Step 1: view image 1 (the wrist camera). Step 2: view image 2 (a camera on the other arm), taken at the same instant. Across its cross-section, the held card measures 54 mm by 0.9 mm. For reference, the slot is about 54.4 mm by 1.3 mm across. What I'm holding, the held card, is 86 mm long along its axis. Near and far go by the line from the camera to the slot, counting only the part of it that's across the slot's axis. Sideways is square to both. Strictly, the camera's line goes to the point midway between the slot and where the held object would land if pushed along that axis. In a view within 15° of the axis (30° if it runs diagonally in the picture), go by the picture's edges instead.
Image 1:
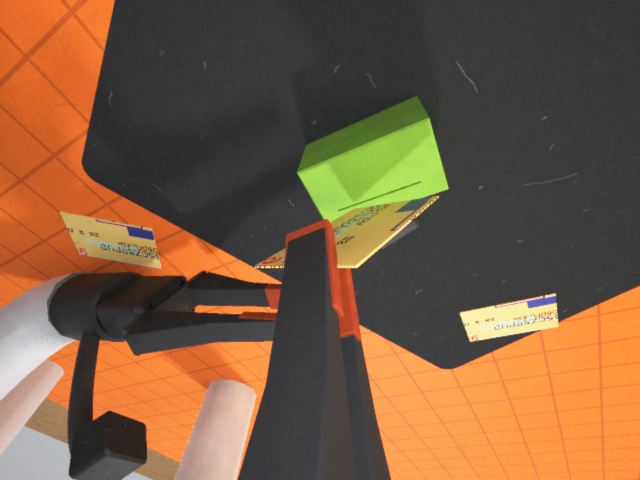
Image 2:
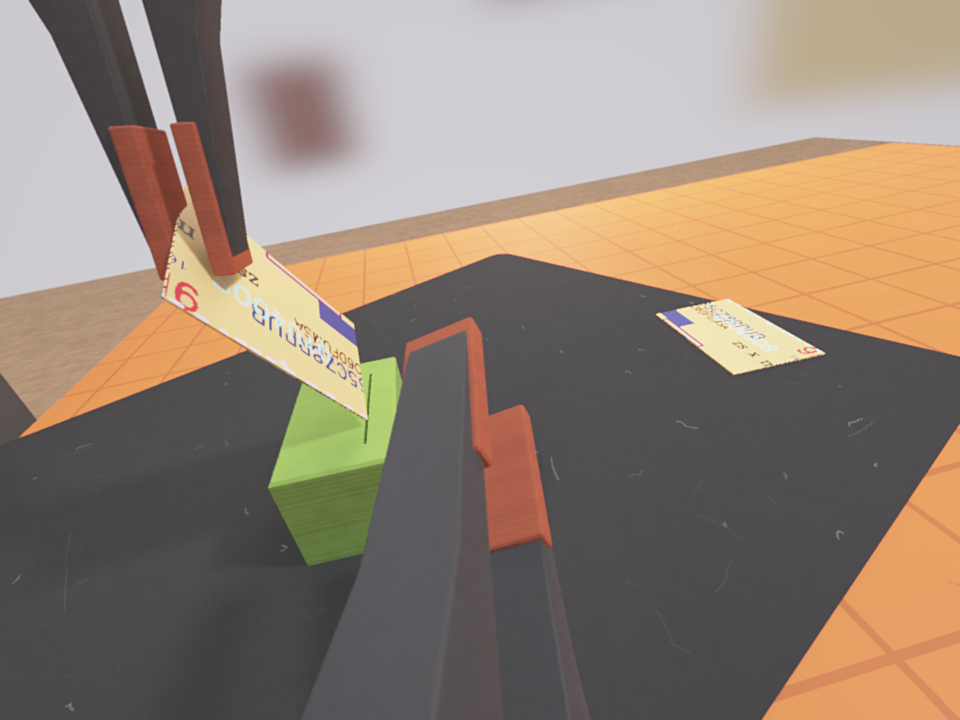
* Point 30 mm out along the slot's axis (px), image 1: (379, 225)
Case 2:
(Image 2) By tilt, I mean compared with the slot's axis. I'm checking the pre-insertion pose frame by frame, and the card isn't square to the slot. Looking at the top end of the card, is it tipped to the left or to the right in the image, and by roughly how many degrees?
To the left, about 27°
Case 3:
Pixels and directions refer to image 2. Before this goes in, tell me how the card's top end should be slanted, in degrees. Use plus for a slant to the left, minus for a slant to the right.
-27°
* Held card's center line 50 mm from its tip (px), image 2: (270, 304)
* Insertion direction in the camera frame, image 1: [0.10, -0.62, 0.78]
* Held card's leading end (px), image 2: (359, 368)
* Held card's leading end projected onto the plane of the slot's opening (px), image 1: (390, 191)
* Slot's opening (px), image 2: (368, 404)
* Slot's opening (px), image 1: (377, 197)
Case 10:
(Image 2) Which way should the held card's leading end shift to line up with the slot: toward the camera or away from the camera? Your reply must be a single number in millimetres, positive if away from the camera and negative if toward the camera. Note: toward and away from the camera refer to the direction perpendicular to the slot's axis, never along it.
-9
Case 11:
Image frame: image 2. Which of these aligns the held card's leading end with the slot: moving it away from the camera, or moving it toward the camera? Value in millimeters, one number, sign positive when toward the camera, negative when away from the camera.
9
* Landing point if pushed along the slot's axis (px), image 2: (367, 394)
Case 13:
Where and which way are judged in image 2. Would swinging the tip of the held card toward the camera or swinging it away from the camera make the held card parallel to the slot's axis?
Toward
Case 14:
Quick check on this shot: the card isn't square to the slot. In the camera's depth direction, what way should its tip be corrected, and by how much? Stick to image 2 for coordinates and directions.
Toward the camera, 20°
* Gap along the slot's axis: 13 mm
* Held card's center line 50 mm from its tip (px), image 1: (347, 233)
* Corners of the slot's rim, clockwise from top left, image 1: (338, 209), (418, 181), (419, 183), (339, 211)
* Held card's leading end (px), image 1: (392, 203)
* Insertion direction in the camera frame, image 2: [0.15, 0.85, 0.51]
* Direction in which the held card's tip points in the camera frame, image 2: [0.43, 0.45, 0.78]
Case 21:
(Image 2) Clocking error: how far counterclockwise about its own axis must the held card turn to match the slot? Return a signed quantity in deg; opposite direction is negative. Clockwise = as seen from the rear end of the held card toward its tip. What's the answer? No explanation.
1
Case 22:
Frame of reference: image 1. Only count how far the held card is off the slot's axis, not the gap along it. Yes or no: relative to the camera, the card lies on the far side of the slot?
No
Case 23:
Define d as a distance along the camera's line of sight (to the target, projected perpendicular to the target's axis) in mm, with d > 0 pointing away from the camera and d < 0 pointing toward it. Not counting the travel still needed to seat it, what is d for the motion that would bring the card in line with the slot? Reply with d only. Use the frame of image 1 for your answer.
2
